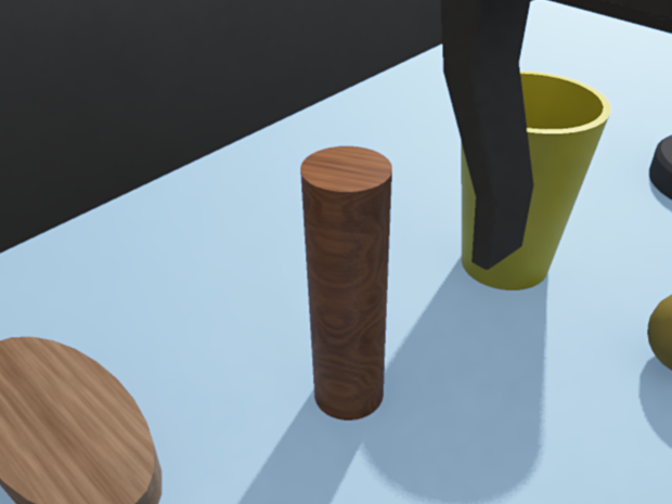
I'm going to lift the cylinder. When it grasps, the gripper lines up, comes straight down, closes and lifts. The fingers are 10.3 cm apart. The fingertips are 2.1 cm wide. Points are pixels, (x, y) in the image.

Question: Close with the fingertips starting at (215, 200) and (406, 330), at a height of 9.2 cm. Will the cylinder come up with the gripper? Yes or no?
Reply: No
